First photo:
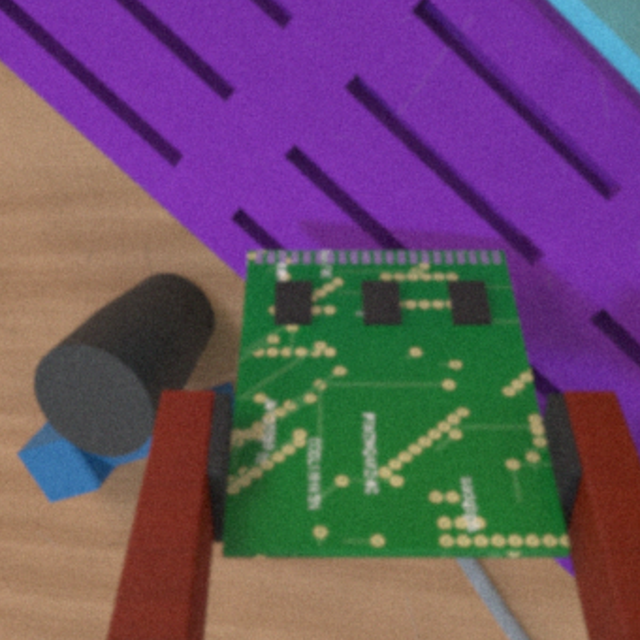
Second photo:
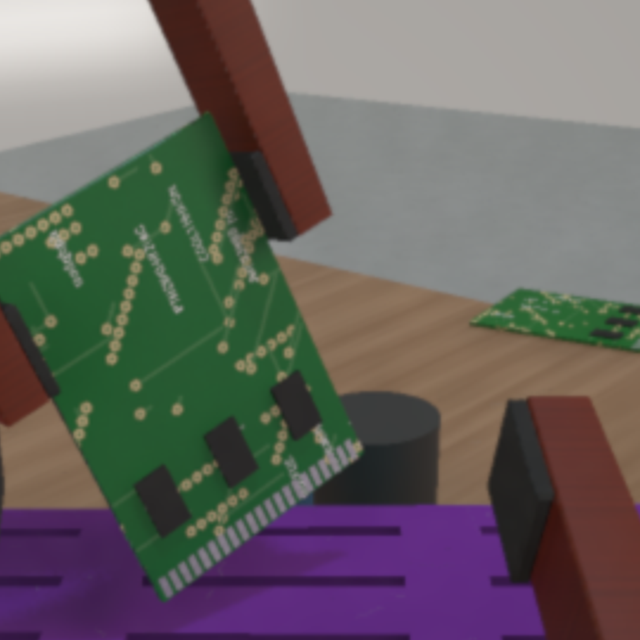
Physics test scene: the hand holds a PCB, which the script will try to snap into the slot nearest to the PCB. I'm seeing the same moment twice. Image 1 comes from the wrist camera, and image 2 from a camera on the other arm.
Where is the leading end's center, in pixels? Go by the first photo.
[375, 253]

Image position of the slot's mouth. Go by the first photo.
[381, 235]

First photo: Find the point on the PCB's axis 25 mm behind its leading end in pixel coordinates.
[382, 349]

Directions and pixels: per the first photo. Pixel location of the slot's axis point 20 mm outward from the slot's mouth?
[350, 283]

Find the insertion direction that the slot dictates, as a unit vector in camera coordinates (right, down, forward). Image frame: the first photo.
[0.31, -0.50, 0.81]

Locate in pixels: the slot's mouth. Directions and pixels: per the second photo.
[270, 581]

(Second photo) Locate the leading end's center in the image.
[265, 524]

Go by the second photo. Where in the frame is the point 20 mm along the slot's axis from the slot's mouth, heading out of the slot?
[265, 476]

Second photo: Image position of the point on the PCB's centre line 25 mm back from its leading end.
[203, 399]

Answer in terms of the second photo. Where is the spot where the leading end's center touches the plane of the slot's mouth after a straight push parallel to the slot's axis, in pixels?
[268, 592]

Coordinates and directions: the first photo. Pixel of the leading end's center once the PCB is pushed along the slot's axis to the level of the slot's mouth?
[394, 223]

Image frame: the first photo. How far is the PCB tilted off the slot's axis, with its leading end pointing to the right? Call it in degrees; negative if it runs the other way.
-18

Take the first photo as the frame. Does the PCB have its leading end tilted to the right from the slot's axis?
no

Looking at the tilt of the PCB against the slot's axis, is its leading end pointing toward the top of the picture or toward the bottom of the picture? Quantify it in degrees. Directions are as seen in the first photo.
10 deg up

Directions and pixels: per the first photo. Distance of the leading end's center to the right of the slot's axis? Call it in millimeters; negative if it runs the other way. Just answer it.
2.4

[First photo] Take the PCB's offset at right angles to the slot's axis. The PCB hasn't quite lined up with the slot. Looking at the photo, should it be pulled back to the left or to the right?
It should be pulled back to the left.

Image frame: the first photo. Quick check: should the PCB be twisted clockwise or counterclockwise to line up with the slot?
clockwise

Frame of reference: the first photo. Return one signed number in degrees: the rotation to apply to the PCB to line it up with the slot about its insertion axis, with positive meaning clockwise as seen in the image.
38

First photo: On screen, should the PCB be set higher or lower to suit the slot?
lower

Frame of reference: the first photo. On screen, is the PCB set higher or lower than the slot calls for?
higher

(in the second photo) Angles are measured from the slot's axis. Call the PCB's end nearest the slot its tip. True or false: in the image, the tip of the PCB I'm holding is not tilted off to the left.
True

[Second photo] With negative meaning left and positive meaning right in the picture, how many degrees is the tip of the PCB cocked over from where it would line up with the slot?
20°
